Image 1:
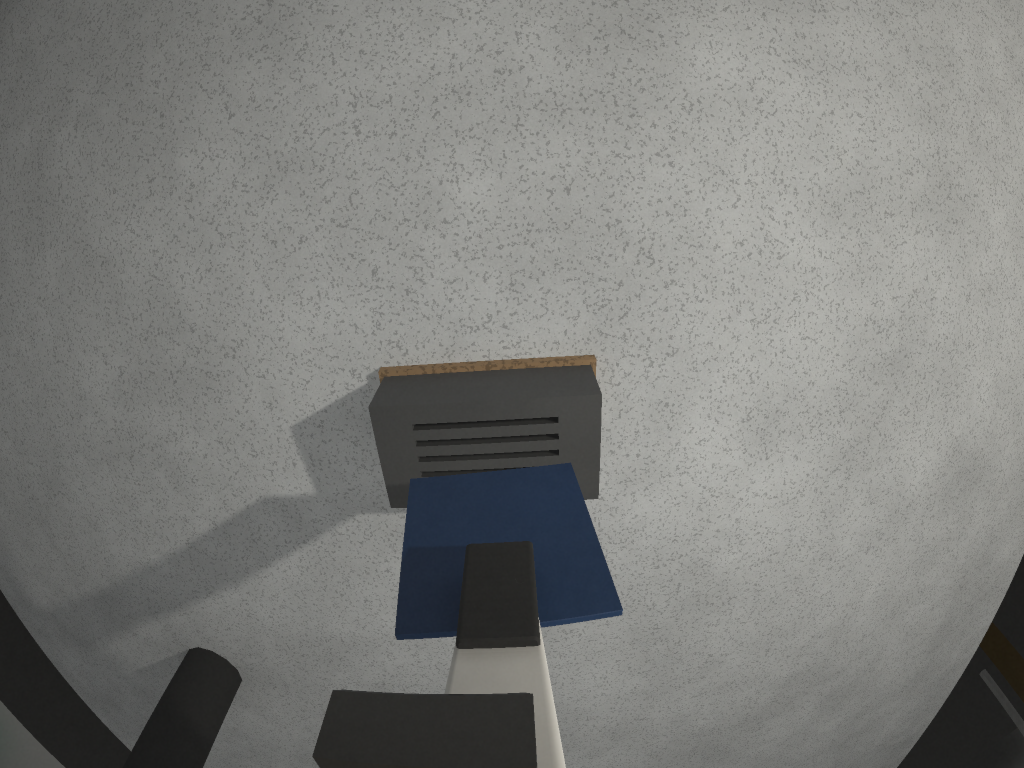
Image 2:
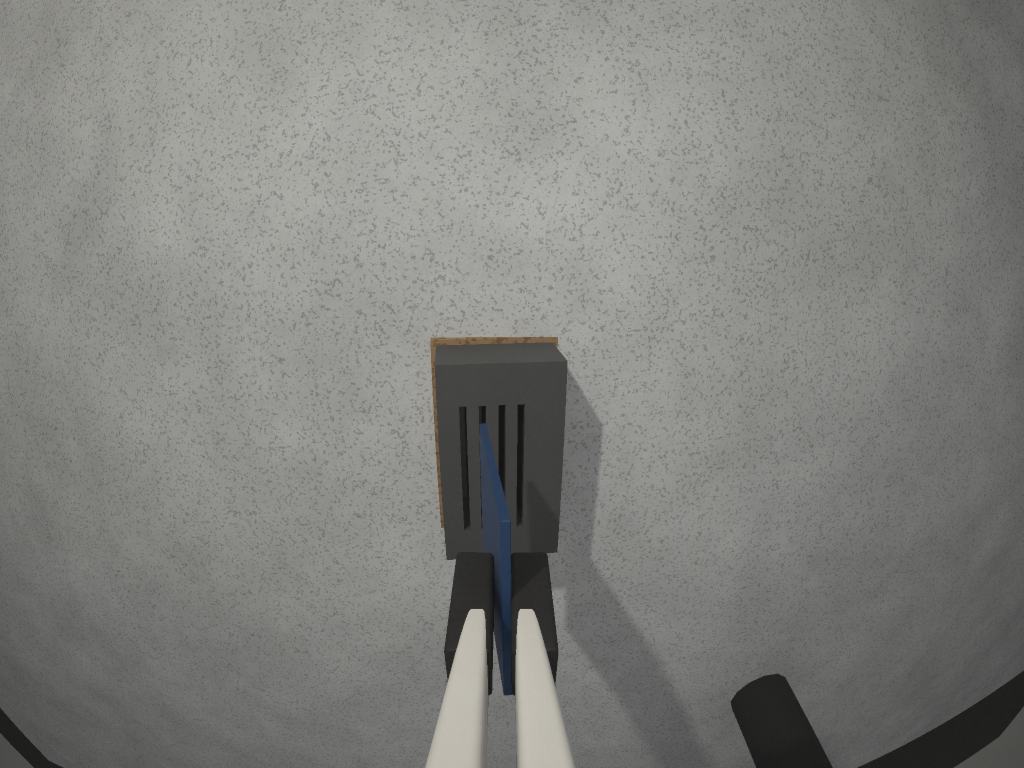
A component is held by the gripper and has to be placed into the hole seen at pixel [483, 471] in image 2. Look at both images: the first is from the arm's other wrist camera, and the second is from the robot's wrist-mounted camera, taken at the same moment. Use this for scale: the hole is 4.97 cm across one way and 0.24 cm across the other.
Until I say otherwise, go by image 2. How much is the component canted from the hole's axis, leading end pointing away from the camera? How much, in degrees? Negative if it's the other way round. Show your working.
If it were straight, the component would be seen about 32° from end-on
It's seen about 27° from end-on
Its rear end leans 32 - 27 = 5° toward the camera, so its leading end points away from the camera
Answer: 5
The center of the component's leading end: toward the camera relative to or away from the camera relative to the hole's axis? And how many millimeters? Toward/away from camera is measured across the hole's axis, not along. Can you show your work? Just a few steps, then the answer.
Image 2: leading end at [484, 498], hole at [483, 471]
Image 1: leading end at [490, 473], hole at [486, 440]
Let g be the gap along the axis, d the offset away from image 2's camera, and s the offset to the right in image 2
s ≈ -1.0 mm
In image 2 it looks 8.4 mm out along the axis: 0.49 g + 0.87 d = 8.4
In image 1 it looks 2.2 mm across the axis (right is positive): -0.97 d + 0.25 s = 2.2
Solving: g = 21.6 mm, d = -2.5 mm
Answer: toward, 2.5 mm
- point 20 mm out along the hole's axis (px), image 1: [483, 474]
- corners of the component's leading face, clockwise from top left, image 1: [410, 478], [570, 462], [570, 467], [411, 483]
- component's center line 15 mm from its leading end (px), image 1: [494, 504]
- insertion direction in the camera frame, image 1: [-0.01, -0.42, 0.91]
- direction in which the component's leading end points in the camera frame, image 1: [-0.10, -0.42, 0.90]
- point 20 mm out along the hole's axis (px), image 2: [488, 501]
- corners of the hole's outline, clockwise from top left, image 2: [478, 406], [485, 405], [488, 528], [481, 529]
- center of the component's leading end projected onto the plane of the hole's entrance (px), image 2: [479, 465]
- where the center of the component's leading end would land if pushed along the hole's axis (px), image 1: [492, 437]
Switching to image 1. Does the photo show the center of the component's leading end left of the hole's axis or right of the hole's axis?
right
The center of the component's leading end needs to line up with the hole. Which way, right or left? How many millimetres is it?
left, 2.2 mm
